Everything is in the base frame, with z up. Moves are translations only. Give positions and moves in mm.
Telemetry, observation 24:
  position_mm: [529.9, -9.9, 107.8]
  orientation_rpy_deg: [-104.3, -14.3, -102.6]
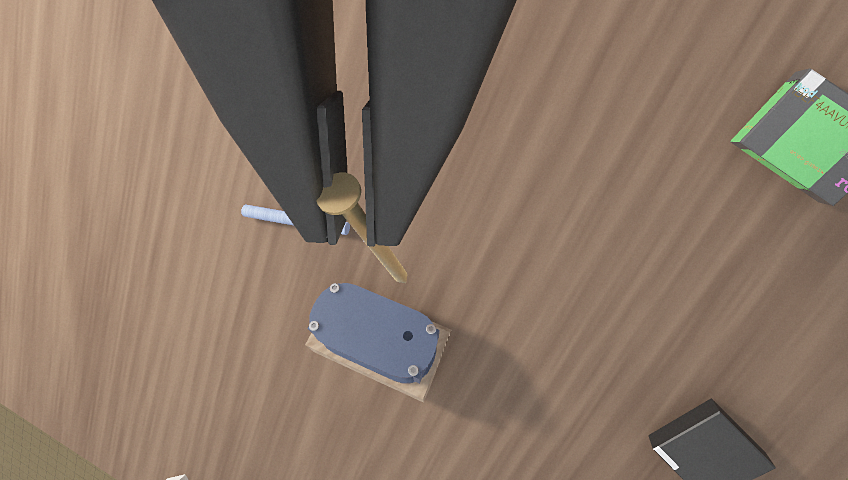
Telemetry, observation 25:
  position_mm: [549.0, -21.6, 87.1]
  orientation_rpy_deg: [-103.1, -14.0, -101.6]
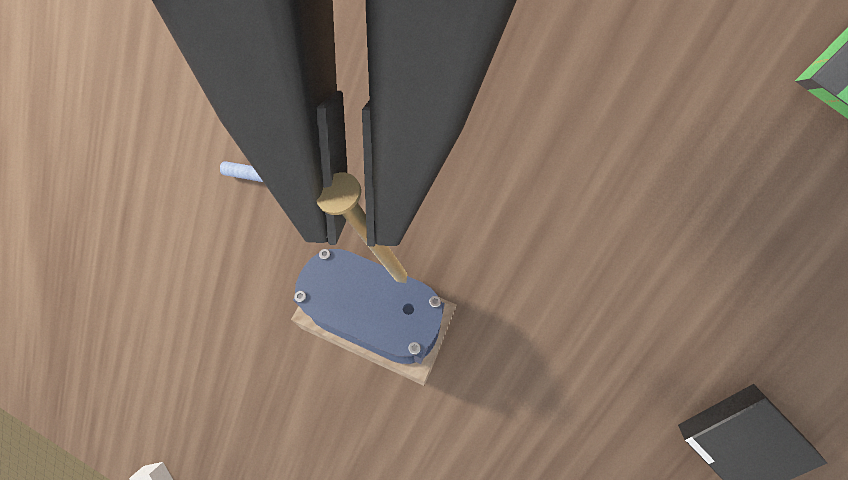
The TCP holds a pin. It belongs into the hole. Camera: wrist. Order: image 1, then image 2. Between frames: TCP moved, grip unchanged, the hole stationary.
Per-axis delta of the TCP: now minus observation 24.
[19.1, -11.7, -20.7]
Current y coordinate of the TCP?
-21.6
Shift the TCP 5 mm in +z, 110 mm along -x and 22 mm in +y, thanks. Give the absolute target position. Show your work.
Now at [549.0, -21.6, 87.1]
Move by [-110.0, 22.0, 5.0]
x: 549.0 - 110.0 = 439.0
y: -21.6 + 22.0 = 0.4
z: 87.1 + 5.0 = 92.1
Answer: [439.0, 0.4, 92.1]
